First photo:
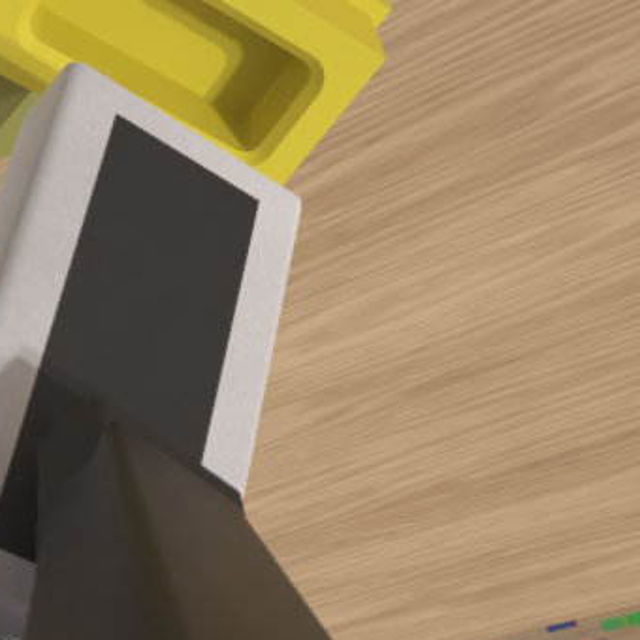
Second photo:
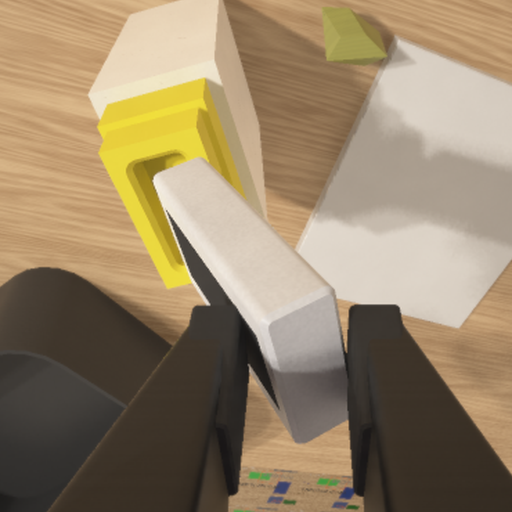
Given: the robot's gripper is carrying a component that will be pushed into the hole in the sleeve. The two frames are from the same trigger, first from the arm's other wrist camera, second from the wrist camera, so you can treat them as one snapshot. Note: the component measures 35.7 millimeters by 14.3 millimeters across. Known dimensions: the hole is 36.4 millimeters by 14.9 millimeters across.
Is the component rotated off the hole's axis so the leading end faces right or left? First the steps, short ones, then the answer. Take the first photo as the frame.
Leading end at (165, 155)
30 mm back along its center line: (111, 353)
If it were straight, that would be at (170, 298)
The difference has a component of 63.5 px left
At about 8.94 px/mm, that's 63.5 / 8.94 = 7.1 mm
Its tail end leans asin(7.1 / 30) = 14° that way, so its leading end points right
Answer: right

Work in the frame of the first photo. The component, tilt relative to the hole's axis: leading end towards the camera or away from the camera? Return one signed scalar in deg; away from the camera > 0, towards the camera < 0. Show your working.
If it were straight, the component would be seen about 30° from end-on
It's seen about 49° from end-on
Its tail end leans 49 - 30 = 19° away from the camera, so its leading end points towards the camera
Answer: -19

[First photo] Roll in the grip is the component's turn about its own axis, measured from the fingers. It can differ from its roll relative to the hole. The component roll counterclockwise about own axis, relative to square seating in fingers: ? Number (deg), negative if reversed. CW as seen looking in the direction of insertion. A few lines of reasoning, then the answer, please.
Across its leading end, its midline runs from (54, 88) to (267, 218)
Square in the fingers, that would run from (67, 75) to (252, 226)
So it's rolled about 10° counterclockwise
Answer: 10

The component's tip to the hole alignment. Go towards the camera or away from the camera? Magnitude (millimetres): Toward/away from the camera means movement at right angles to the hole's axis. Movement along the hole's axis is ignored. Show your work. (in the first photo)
The first photo: leading end at (165, 155), hole at (171, 56)
The second photo: leading end at (197, 223), hole at (180, 216)
Let g be the gap along the axis, d the offset away from the first photo's camera, and s the offset to the right in the first photo
s ≈ -1.3 mm
In the first photo it looks 11.8 mm out along the axis: 0.42 g + 0.91 d + 0.01 s = 11.8
In the second photo it looks 1.2 mm out along the axis: 0.54 g - 0.74 d - 0.39 s = 1.2
Solving: g = 11.7 mm, d = 7.6 mm
Answer: towards, 7.6 mm

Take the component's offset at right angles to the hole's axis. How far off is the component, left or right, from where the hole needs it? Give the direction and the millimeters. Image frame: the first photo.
1.3 mm left

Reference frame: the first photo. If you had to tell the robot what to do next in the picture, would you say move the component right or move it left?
I'd say move it right.

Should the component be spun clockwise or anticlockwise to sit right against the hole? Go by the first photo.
anticlockwise

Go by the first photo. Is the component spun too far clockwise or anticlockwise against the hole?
clockwise
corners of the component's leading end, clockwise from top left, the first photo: (78, 59), (298, 196), (239, 237), (32, 114)
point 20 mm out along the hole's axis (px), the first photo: (175, 131)
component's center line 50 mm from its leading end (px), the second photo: (279, 329)
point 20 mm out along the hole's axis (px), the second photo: (174, 257)
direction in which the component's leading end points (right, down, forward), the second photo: [-0.45, -0.51, 0.73]
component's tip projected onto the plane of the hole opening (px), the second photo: (199, 200)
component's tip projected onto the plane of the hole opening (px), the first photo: (164, 111)

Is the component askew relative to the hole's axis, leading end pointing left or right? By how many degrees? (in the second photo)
left, 21 degrees

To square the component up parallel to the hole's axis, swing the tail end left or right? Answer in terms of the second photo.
left

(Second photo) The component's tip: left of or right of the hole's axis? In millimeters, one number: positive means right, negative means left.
4.9
